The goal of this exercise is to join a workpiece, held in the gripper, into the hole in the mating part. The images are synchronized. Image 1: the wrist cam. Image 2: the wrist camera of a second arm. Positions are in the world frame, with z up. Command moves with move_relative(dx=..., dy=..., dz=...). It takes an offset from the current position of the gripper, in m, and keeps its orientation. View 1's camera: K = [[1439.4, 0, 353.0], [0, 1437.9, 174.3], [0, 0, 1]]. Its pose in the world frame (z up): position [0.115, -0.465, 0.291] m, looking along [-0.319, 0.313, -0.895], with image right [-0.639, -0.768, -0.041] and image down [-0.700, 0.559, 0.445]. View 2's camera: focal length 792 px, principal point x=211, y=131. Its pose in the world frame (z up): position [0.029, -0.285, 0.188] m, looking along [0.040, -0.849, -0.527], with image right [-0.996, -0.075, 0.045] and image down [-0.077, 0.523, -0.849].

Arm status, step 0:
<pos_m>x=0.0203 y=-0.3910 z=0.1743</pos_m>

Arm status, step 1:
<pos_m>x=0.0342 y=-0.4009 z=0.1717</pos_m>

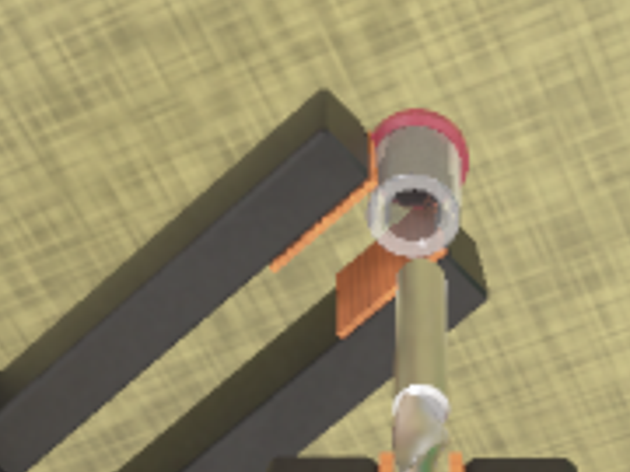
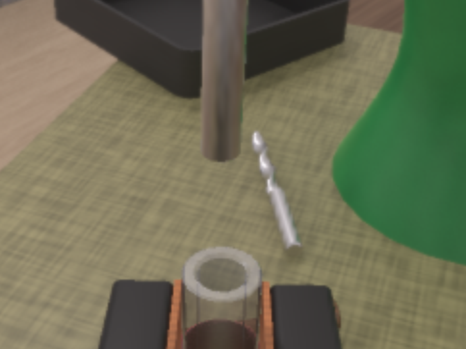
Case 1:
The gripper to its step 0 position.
move_relative(dx=-0.0139, dy=0.0099, dz=0.0026)
